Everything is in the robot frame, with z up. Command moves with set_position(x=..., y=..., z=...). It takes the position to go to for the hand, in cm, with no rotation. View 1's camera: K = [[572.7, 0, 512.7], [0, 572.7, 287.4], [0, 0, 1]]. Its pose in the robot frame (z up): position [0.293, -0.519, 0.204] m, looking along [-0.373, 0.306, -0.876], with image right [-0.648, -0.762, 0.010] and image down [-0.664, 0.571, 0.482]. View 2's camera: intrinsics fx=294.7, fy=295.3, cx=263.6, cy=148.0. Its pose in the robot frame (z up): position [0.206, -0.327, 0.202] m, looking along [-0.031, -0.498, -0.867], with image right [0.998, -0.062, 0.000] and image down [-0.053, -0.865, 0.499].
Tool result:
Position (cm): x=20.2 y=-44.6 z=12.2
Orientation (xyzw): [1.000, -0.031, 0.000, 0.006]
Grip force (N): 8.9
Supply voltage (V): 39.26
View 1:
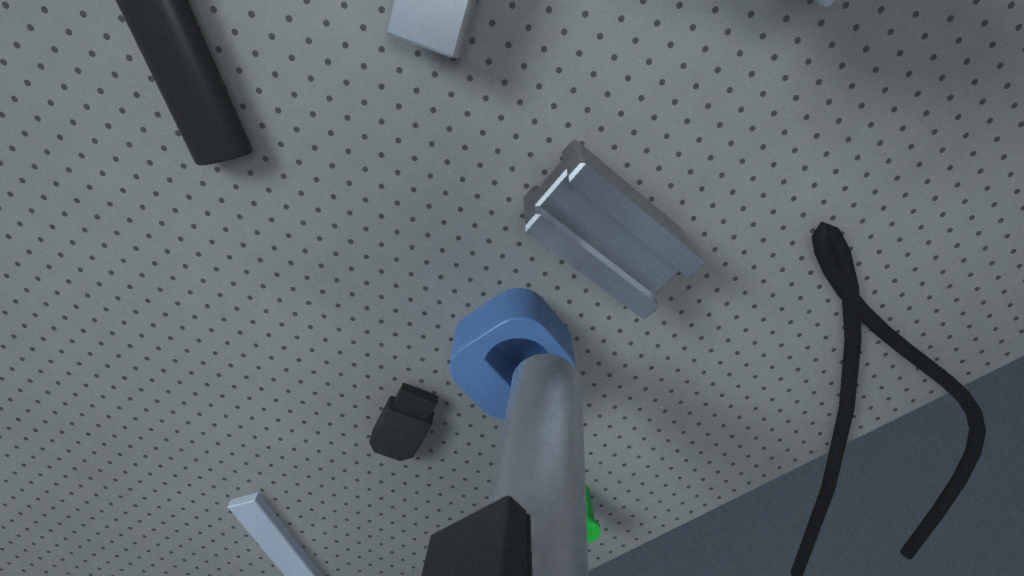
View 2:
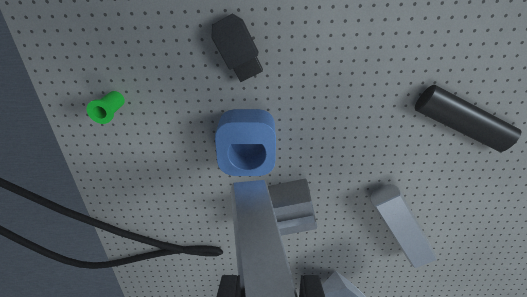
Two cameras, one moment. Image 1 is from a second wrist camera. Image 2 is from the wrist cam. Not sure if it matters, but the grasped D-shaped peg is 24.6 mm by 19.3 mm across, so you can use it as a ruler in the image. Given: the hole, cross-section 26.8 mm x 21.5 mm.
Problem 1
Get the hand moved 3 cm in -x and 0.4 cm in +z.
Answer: set_position(x=17.2, y=-44.6, z=12.6)

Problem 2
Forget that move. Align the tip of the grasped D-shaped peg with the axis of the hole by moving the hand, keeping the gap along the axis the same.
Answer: set_position(x=20.1, y=-43.3, z=12.2)
